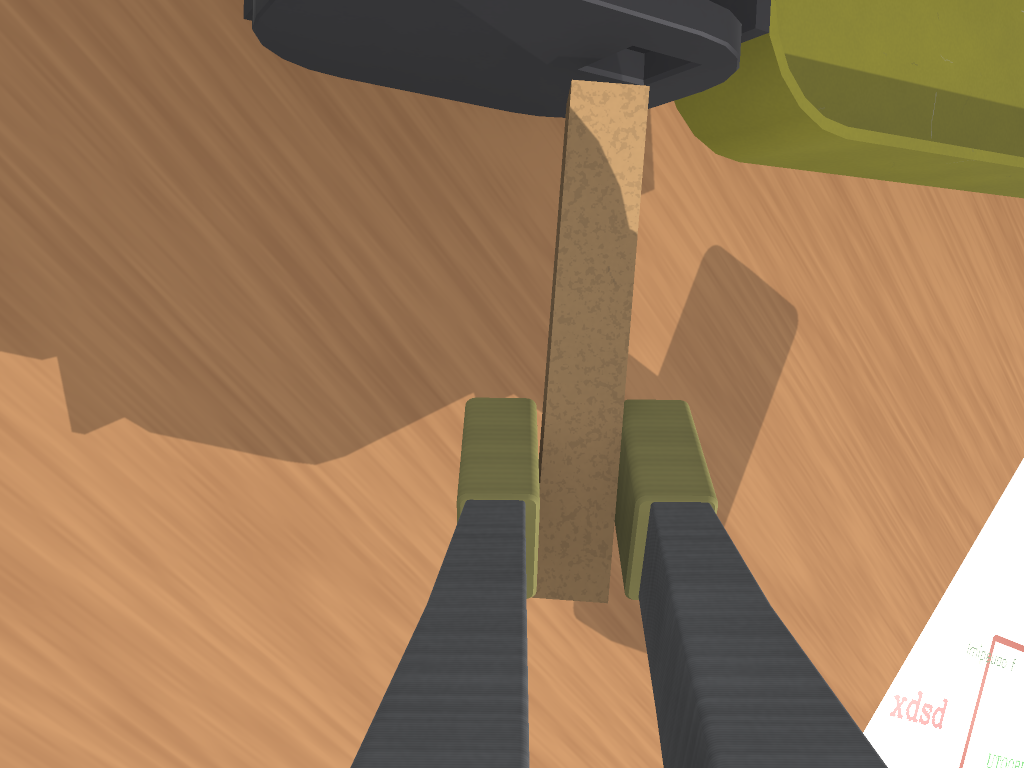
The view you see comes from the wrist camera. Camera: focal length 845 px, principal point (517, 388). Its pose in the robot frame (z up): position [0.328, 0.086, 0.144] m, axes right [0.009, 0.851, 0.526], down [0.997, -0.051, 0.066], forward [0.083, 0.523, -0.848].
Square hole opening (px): (638, 67)
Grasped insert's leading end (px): (606, 95)
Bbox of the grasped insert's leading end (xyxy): [566, 79, 649, 110]
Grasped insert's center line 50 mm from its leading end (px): (580, 423)
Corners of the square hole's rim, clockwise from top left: (583, 69), (633, 47), (695, 65), (643, 84)
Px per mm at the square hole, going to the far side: 2.1
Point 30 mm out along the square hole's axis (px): (630, 261)
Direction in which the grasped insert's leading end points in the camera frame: [0.08, -1.00, -0.02]
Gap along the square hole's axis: 0.56 cm
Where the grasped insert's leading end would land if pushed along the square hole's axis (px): (607, 58)

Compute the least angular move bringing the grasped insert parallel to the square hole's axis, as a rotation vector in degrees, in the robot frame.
[0, 0, 3]

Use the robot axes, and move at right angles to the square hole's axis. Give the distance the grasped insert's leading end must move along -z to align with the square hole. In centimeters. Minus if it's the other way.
+0.04

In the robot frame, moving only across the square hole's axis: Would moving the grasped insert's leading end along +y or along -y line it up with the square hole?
+y

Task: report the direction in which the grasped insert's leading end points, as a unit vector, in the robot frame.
[-0.99, 0.11, -0.01]

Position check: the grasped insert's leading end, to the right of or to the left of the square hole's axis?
Left

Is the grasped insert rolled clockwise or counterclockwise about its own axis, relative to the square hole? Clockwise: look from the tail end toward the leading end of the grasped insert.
Counterclockwise

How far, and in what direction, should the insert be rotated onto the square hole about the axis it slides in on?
31 degrees clockwise

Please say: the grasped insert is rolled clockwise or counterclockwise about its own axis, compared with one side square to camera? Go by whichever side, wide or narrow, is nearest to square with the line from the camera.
Clockwise

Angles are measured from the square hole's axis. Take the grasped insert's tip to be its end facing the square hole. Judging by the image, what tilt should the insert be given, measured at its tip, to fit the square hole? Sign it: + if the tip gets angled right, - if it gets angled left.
-2°

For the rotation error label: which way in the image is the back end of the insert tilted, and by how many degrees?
Left, 2°

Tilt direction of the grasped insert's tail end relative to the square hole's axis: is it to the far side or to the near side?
Near side

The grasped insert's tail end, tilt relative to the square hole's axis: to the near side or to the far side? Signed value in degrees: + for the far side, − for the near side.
-2

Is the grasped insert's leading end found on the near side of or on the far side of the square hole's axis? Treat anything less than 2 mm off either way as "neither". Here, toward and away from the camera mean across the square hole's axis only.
Near side
